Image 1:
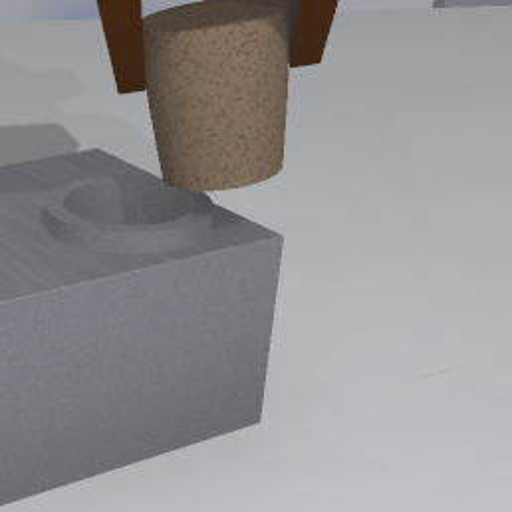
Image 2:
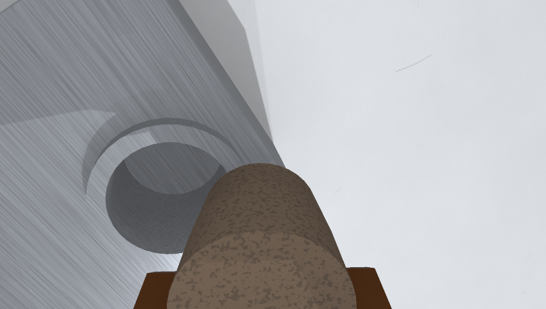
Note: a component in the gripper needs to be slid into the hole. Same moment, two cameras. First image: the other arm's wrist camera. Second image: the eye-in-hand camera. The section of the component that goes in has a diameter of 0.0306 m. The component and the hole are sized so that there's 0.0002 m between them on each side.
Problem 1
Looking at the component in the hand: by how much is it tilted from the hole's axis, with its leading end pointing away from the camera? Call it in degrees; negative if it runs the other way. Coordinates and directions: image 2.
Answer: 2
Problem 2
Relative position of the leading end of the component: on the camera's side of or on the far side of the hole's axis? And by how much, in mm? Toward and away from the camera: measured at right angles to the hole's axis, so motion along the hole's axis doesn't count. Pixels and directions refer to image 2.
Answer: far side, 3 mm
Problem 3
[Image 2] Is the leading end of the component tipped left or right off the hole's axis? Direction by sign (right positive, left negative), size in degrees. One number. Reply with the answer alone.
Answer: 8
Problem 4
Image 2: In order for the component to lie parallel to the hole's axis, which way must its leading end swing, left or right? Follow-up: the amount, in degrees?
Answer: left, 8 deg
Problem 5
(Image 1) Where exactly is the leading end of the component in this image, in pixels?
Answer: (222, 171)
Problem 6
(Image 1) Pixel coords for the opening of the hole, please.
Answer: (128, 202)
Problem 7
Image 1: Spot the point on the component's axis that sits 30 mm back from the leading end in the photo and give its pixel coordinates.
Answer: (213, 34)
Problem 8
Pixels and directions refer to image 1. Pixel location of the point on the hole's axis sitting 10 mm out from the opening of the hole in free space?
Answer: (130, 160)
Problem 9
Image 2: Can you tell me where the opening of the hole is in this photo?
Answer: (171, 200)
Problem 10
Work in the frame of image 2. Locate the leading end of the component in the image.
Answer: (260, 215)
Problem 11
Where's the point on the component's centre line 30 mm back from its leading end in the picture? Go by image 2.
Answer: (261, 296)
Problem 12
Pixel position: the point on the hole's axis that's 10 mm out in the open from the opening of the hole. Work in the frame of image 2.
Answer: (170, 221)
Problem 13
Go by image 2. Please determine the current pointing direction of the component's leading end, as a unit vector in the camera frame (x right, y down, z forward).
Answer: [-0.03, -0.36, 0.93]
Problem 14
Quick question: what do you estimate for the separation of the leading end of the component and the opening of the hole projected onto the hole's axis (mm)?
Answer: 8 mm
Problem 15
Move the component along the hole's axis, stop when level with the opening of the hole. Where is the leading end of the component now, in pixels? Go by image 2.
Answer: (255, 200)
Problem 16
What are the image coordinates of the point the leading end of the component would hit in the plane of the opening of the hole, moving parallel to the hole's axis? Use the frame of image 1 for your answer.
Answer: (218, 204)
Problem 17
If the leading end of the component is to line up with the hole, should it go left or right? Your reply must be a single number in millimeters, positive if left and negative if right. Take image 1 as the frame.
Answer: 21
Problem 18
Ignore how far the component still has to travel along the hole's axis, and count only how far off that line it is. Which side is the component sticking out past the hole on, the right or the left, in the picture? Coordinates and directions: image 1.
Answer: right
